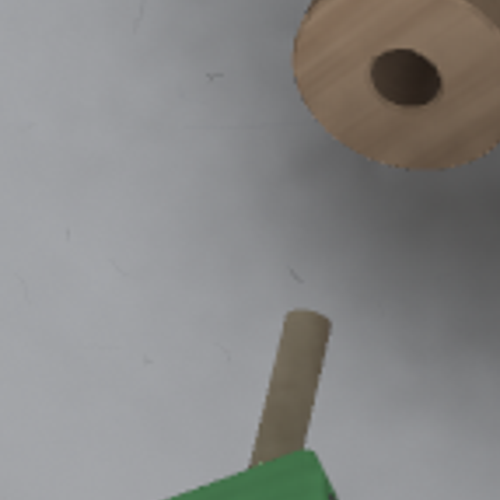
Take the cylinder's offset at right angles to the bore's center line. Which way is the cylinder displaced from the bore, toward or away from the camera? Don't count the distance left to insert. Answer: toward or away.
away
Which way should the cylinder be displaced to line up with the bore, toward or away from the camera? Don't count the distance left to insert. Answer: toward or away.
toward
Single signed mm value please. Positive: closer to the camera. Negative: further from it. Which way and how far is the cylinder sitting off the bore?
-26.0
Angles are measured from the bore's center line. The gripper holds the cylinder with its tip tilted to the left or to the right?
The tip is tilted to the left.
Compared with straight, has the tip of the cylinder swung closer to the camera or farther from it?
closer
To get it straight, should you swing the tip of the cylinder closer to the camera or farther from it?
farther
